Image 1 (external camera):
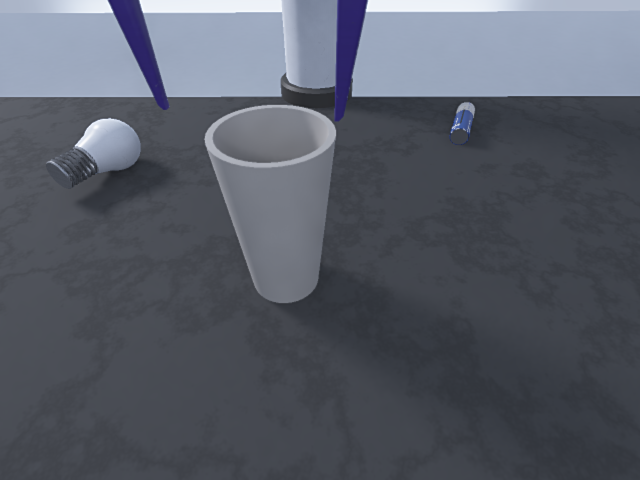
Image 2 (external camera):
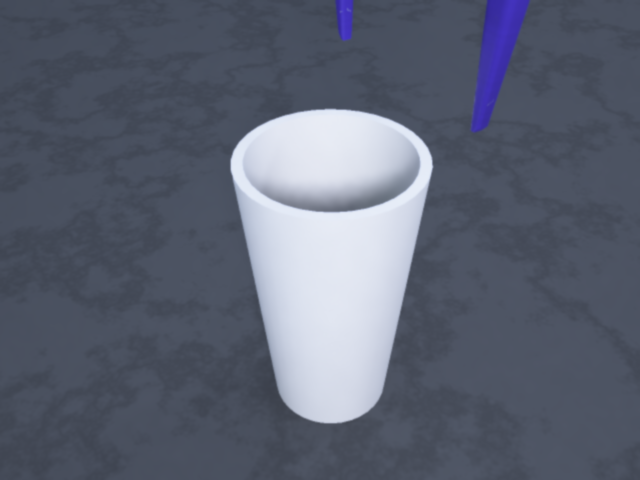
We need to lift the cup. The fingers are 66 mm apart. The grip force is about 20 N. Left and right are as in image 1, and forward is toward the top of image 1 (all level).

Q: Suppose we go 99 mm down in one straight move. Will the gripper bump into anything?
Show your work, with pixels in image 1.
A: Path of the gripper's tip: (249, 113) to (273, 281)
Height above the table: 124 mm to 25 mm
Nothing is in the way.
Answer: No.
